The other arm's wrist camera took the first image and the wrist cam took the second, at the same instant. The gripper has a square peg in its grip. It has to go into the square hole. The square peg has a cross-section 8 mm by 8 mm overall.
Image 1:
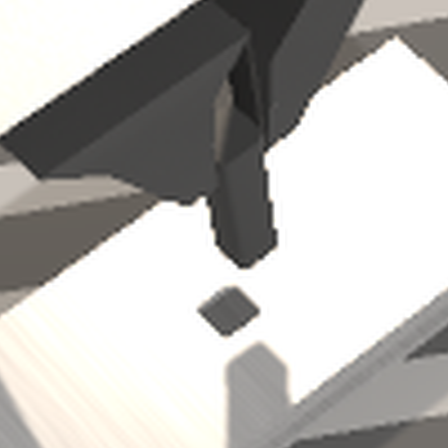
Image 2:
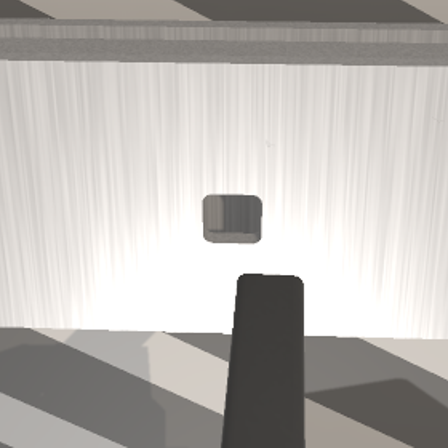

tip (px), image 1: (246, 243)
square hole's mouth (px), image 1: (228, 310)
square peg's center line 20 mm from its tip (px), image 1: (234, 174)
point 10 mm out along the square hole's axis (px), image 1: (224, 278)
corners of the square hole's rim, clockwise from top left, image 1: (193, 308), (232, 280), (263, 312), (224, 341)
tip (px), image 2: (270, 300)
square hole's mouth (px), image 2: (232, 219)
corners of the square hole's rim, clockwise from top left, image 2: (202, 193), (262, 195), (261, 244), (203, 242)
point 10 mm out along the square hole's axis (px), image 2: (229, 270)
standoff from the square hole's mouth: 15.1 mm
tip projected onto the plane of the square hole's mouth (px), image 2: (268, 219)
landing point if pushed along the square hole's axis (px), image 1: (252, 292)
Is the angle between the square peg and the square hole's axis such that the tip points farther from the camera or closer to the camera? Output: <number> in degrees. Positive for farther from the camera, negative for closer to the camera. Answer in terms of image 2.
0
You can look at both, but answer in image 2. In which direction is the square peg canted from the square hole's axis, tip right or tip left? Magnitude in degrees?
3° right
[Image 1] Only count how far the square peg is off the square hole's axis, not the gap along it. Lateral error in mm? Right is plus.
4.2 mm
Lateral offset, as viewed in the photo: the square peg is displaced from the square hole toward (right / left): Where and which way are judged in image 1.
Right
